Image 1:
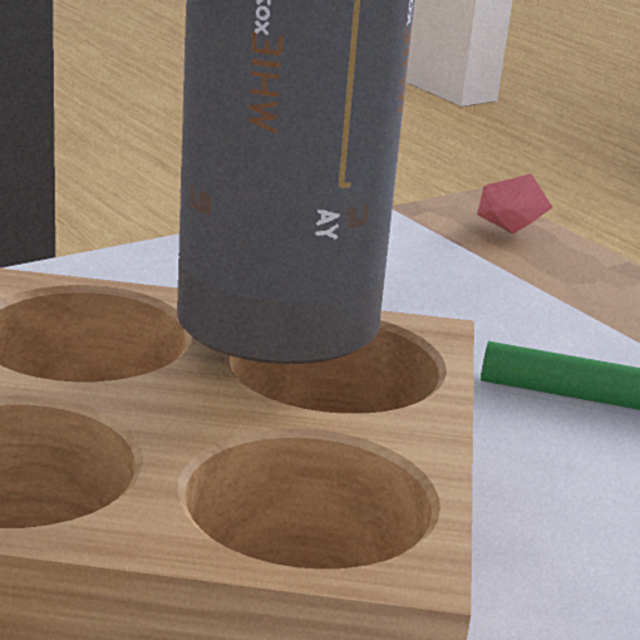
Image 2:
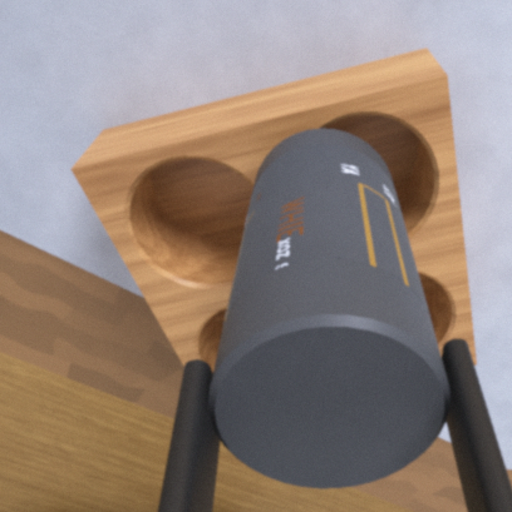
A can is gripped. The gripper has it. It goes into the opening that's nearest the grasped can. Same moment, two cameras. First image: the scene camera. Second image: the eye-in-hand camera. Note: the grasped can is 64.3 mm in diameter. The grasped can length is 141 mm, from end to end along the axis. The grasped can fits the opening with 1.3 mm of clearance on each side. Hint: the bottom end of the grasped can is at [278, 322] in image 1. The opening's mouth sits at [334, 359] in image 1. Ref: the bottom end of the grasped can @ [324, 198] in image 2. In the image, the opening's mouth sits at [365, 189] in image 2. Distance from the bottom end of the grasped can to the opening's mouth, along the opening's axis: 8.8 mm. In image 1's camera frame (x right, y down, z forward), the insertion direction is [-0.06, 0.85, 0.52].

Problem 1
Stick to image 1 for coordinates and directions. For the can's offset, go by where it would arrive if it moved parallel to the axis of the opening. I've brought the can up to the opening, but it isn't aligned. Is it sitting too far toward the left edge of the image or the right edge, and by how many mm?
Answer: The left edge, 19 mm

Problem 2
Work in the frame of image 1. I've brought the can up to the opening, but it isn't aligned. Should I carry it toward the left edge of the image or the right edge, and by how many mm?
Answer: The right edge, 19 mm

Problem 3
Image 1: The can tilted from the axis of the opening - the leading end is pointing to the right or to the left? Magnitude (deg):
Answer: right, 1°

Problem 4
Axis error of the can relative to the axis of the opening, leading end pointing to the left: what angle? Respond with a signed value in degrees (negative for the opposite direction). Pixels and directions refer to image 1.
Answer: -1

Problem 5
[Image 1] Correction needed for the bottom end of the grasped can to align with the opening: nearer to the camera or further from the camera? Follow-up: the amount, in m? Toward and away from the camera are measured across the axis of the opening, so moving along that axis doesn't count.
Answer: nearer, 0.005 m

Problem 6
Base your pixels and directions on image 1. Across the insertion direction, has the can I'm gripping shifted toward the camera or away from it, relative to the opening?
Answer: It has shifted away from the camera.
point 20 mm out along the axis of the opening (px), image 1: [340, 301]
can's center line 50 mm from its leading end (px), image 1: [288, 169]
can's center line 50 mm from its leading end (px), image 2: [326, 251]
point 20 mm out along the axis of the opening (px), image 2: [369, 207]
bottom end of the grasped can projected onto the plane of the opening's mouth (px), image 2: [324, 191]
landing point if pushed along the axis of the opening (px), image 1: [276, 347]
